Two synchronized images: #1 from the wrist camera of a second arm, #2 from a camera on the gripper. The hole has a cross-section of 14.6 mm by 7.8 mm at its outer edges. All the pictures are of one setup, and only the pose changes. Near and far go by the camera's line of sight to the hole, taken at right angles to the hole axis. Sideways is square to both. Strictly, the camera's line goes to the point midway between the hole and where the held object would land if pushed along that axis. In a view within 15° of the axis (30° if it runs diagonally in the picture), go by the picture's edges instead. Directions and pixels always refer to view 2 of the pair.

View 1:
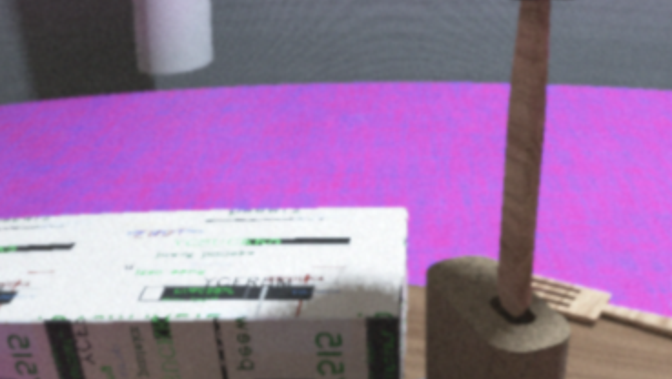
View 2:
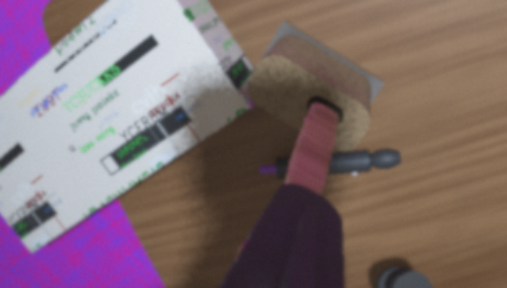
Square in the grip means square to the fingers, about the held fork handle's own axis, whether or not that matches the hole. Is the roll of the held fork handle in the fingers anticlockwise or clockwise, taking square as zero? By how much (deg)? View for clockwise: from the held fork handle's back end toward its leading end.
0°
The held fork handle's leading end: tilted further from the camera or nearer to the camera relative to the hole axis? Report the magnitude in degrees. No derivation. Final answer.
0°
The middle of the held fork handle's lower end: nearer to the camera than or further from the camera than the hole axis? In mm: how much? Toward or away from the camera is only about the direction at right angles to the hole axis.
0.0 mm
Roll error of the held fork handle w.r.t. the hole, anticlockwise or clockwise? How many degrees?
0°

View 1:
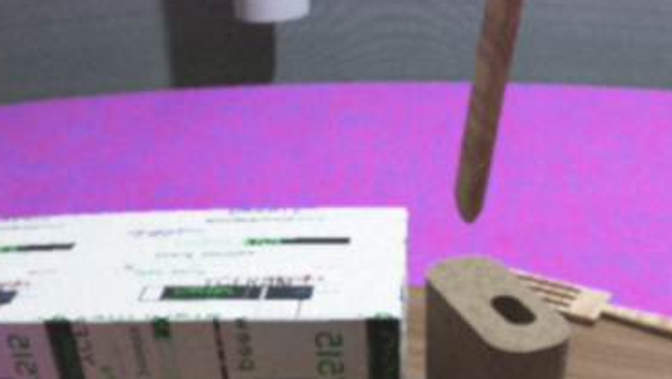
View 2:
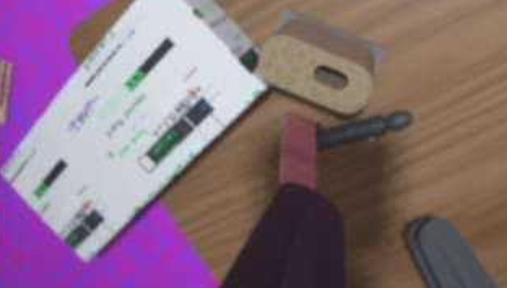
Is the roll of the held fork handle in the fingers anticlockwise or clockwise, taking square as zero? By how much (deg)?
0°
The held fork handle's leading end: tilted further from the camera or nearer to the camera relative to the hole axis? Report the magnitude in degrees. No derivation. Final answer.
4° further
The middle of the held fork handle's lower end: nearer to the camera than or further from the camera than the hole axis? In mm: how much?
10.7 mm further
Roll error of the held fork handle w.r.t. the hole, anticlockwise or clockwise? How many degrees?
10° clockwise

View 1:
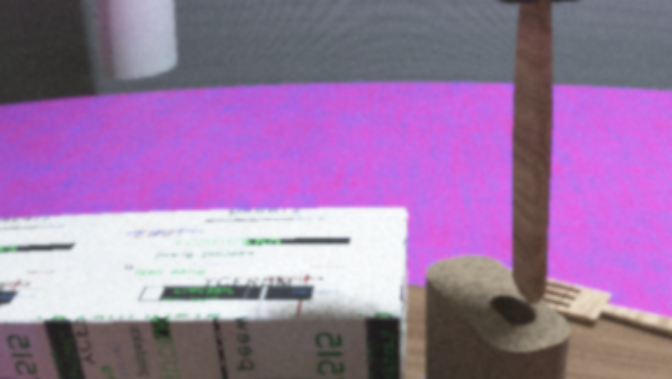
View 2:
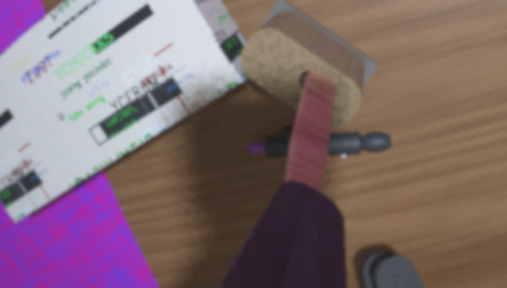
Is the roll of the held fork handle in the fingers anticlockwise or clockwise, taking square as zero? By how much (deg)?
0°
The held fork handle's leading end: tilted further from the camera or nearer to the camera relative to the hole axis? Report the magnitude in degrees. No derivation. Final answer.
9° nearer
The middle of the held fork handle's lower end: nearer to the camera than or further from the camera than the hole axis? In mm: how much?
4.8 mm nearer
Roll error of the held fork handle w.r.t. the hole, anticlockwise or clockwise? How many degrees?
3° anticlockwise

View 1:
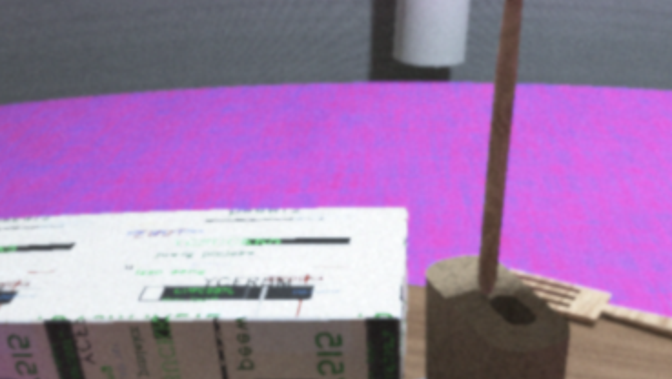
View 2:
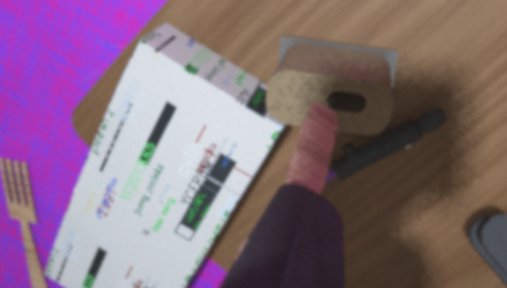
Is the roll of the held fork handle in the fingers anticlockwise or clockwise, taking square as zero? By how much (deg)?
4° clockwise
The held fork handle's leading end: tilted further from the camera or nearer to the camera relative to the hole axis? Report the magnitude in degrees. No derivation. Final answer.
3° further
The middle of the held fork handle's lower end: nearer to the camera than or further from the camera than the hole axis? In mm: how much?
3.6 mm further
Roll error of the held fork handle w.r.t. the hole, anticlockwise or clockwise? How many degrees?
29° clockwise
